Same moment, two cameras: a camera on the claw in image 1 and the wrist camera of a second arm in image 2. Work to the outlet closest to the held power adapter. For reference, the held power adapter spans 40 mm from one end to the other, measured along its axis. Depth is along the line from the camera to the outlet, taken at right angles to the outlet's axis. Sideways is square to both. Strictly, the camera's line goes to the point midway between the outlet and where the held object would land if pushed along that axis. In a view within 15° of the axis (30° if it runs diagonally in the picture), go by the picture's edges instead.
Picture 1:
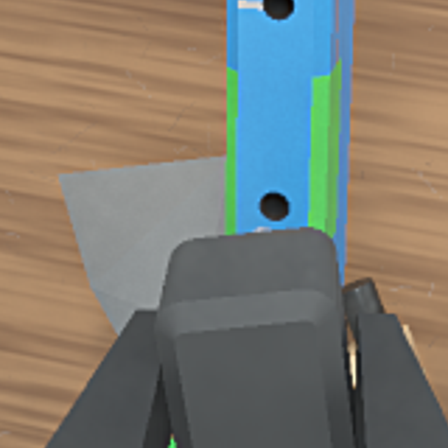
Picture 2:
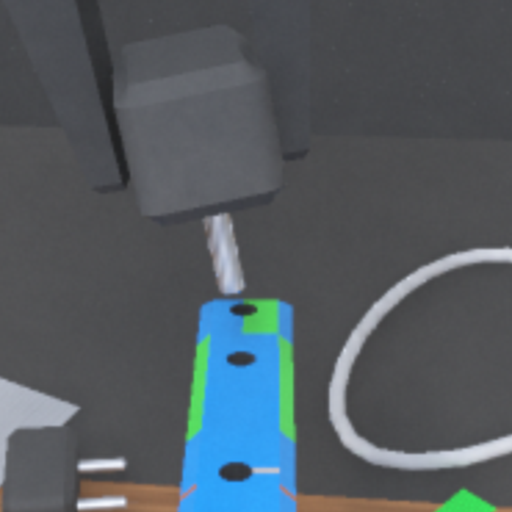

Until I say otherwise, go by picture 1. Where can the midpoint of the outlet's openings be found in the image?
(273, 258)
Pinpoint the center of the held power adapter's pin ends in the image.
(271, 289)
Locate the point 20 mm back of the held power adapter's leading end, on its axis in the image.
(267, 358)
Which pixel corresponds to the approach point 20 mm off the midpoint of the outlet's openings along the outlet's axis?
(246, 309)
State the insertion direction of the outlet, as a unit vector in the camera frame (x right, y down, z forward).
[0.17, -0.26, 0.95]
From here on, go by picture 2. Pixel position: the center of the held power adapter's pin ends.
(227, 272)
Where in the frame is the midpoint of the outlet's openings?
(242, 333)
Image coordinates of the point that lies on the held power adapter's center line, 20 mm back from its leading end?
(204, 165)
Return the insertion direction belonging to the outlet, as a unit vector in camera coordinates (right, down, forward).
[0.00, 0.88, 0.48]
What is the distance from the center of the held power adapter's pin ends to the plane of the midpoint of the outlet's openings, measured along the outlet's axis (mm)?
12.6 mm
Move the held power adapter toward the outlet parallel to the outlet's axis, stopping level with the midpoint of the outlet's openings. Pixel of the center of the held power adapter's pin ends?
(229, 334)
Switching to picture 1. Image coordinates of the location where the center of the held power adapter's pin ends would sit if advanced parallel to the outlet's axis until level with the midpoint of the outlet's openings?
(287, 258)
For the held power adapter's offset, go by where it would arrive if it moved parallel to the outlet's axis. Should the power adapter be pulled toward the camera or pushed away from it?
pushed
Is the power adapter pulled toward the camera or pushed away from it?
pulled
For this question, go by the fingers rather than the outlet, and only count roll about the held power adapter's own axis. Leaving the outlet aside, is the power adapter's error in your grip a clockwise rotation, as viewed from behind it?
No
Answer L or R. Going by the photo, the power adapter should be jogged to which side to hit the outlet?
L
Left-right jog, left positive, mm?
2.1 mm
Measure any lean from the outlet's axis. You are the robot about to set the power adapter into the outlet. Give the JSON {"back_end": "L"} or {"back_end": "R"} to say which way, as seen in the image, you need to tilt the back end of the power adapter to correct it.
{"back_end": "L"}
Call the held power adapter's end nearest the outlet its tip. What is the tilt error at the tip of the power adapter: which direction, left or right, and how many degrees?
Left, 11.3°
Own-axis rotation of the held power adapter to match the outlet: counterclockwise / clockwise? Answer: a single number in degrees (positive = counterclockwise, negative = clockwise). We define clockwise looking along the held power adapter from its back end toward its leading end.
-7.7
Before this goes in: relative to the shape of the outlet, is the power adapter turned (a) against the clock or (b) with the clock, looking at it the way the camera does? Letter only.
a
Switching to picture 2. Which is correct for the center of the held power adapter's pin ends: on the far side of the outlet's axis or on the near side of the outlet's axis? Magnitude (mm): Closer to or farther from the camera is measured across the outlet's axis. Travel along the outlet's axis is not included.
Near side, 0.2 mm
